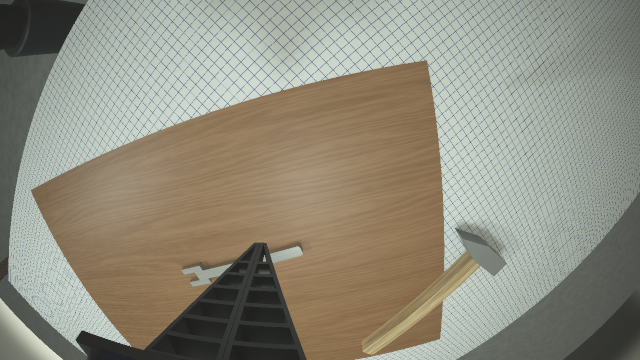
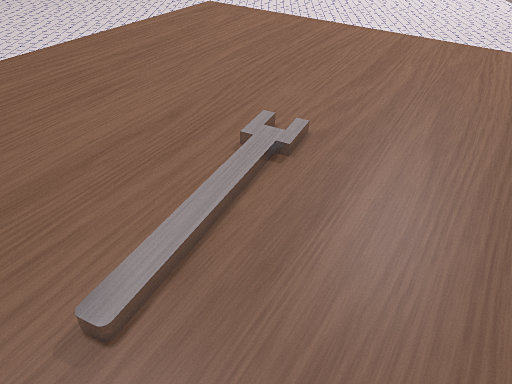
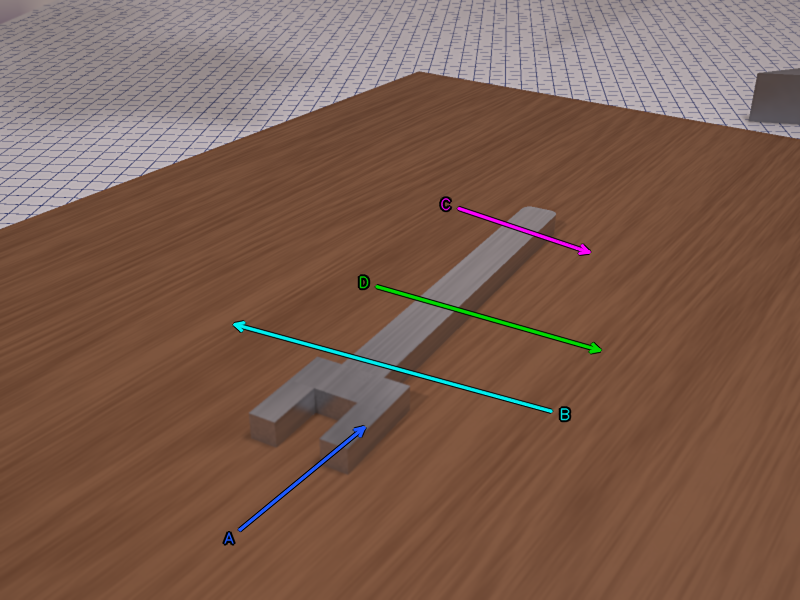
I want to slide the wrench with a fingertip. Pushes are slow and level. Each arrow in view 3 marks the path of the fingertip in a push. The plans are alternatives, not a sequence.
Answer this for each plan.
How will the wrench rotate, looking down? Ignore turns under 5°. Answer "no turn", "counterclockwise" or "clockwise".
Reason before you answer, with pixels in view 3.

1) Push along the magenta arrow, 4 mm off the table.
Center of mass: (434, 316)
Path: (459, 208) to (588, 252)
Looking along the push, its line passes 74 mm left of the center of mass.
Pushing on the left turns it clockwise.
Answer: clockwise

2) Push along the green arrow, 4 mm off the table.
Center of mass: (434, 316)
Path: (376, 286) to (599, 350)
Looking along the push, its line passes 8 mm left of the center of mass.
Pushing on the left turns it clockwise.
Answer: clockwise
